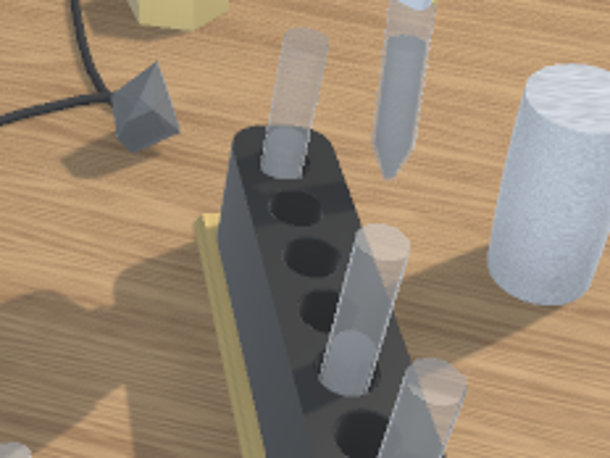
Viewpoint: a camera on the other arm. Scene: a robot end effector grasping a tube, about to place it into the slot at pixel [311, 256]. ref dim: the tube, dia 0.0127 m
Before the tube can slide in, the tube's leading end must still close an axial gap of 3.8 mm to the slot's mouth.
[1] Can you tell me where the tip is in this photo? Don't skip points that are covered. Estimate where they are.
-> [388, 178]
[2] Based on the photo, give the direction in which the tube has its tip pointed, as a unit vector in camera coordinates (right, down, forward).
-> [-0.07, 0.84, 0.55]
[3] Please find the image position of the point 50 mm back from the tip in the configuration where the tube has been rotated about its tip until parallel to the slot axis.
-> [427, 34]
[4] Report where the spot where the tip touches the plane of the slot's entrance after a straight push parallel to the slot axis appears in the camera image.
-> [385, 187]
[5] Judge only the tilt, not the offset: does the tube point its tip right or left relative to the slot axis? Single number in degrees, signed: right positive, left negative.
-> 6
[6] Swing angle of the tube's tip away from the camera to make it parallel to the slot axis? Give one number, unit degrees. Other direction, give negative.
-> 6
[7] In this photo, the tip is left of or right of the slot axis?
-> Right
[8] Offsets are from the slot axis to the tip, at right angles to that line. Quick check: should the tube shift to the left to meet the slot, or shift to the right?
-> It should shift to the left.
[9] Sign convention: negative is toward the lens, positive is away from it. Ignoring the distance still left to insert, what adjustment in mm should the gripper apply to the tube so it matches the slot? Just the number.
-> -38.3
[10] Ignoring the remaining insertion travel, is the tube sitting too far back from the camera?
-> Yes.
